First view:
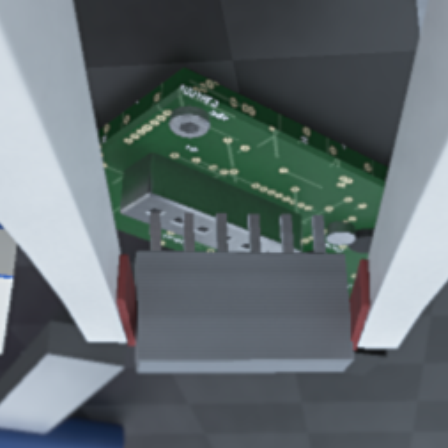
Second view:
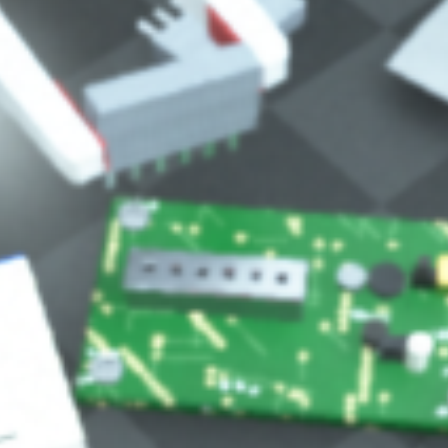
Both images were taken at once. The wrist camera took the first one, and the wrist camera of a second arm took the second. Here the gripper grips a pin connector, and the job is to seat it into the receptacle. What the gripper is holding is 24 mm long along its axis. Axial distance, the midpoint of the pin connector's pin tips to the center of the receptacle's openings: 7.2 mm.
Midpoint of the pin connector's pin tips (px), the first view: (237, 215)
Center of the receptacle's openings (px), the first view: (214, 235)
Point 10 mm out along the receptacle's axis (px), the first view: (212, 287)
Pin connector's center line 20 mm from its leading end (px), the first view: (243, 340)
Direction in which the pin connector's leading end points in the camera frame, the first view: [-0.05, -0.94, 0.34]
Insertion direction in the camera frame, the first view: [0.02, -0.92, 0.40]
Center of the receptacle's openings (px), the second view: (215, 272)
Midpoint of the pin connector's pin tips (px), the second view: (171, 164)
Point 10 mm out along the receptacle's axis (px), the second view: (214, 241)
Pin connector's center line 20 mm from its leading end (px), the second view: (174, 91)
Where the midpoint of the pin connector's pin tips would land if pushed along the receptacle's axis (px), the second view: (173, 188)
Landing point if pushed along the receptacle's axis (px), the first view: (238, 174)

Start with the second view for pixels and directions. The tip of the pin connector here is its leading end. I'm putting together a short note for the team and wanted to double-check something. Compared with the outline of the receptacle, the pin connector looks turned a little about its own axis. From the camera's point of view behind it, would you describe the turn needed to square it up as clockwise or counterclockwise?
Clockwise

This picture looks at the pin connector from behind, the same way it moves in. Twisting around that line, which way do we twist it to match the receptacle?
Clockwise.

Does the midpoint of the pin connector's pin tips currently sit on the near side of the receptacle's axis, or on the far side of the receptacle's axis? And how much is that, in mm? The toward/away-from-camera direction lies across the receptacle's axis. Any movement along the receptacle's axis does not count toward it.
Far side, 20.9 mm

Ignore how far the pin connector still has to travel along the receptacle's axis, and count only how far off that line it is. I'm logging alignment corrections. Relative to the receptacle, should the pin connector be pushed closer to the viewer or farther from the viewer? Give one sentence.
It should be pushed closer to the viewer.

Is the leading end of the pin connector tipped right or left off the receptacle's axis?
Left

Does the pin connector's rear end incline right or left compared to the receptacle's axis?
Right

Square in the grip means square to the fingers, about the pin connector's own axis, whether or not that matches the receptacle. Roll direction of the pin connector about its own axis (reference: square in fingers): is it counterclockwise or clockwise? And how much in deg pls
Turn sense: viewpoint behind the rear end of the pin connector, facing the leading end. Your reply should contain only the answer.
Clockwise, 8.6°

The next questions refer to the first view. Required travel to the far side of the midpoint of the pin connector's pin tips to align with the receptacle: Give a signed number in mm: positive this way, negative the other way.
21.8
